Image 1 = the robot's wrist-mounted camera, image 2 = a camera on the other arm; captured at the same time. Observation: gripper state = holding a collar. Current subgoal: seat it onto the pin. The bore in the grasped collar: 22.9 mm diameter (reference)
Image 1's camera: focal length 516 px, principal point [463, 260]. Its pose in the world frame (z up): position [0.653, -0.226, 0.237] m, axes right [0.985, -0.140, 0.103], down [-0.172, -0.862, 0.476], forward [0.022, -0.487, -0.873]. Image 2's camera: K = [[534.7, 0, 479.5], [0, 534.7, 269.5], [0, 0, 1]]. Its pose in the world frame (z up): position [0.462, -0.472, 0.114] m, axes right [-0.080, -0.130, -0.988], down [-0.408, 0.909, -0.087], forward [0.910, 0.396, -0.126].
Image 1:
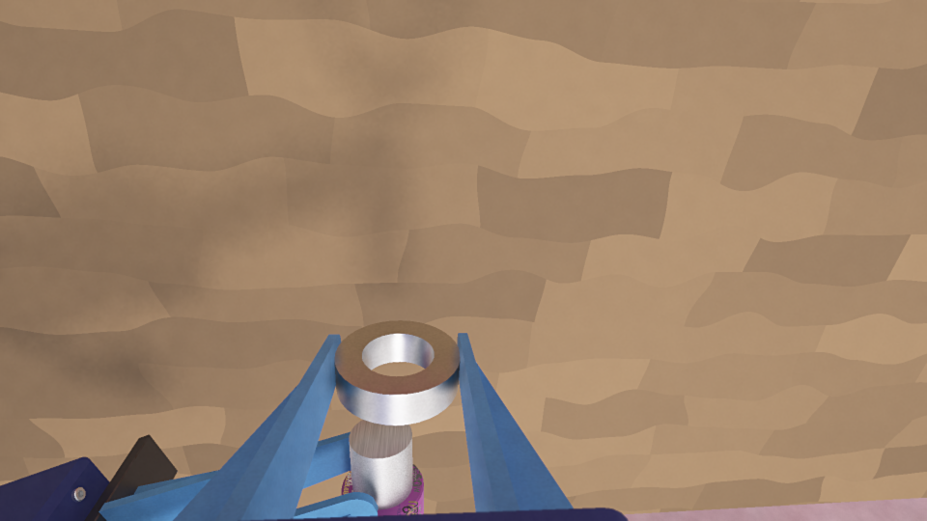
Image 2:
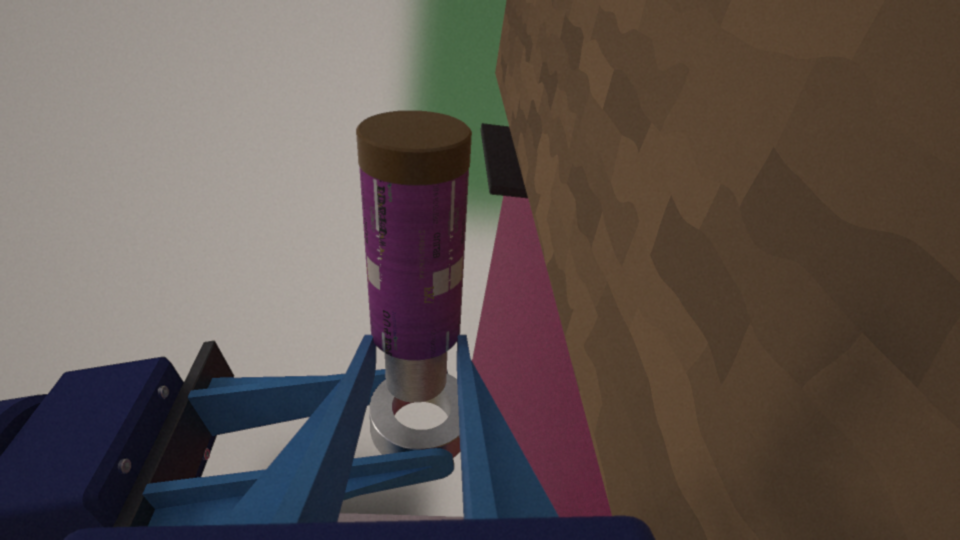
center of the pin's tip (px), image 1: [380, 435]
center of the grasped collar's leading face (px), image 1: [398, 382]
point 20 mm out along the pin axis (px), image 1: [378, 387]
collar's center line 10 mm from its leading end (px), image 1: [398, 357]
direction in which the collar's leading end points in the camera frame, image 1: [-0.06, 0.90, 0.43]
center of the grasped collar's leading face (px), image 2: [421, 405]
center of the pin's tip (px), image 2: [416, 379]
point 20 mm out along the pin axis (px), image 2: [416, 417]
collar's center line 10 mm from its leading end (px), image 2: [421, 421]
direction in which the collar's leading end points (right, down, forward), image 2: [0.09, -0.81, -0.58]
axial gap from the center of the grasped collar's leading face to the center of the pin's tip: 20.3 mm
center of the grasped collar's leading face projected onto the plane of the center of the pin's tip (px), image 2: [421, 366]
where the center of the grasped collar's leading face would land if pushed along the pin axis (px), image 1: [399, 430]
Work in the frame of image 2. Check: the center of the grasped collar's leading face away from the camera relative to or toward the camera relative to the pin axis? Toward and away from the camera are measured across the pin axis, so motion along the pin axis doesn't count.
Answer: away
